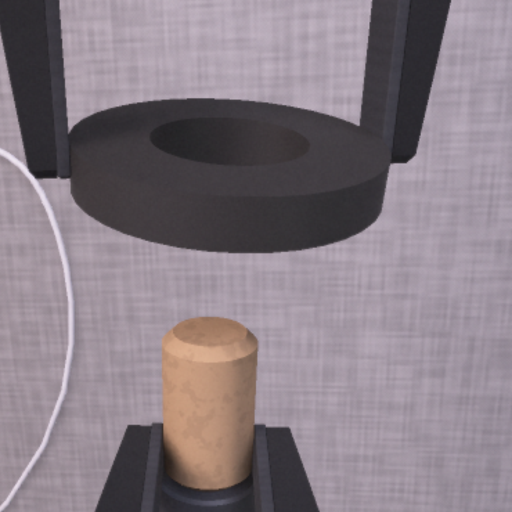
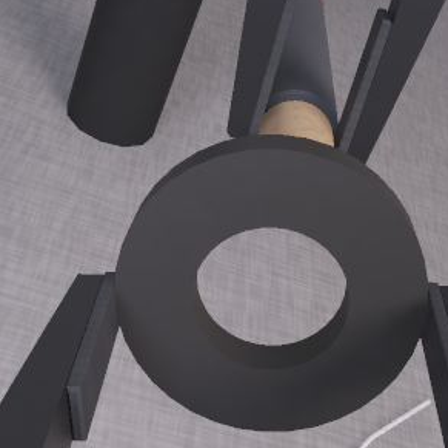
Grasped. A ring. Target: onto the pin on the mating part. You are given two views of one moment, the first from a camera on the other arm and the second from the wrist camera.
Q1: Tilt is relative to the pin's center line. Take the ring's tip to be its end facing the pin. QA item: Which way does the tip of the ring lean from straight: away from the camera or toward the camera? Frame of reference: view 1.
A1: The tip leans 6° away from the camera.

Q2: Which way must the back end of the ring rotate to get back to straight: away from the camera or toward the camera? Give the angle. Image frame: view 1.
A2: Away from the camera, 6°

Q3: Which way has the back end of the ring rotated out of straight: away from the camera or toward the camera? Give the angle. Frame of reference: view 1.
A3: Toward the camera, 6°

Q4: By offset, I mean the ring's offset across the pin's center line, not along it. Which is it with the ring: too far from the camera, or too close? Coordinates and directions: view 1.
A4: Too far from the camera, 5.7 mm.

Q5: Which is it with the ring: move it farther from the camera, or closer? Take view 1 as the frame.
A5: Move it closer to the camera, 5.7 mm.

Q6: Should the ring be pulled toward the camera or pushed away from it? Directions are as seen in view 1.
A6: pulled

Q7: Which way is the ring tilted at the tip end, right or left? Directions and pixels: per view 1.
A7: Left

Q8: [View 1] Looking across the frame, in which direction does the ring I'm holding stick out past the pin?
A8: To the right.

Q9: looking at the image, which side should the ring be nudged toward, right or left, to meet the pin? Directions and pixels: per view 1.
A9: left

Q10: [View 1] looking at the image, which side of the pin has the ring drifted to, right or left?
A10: right
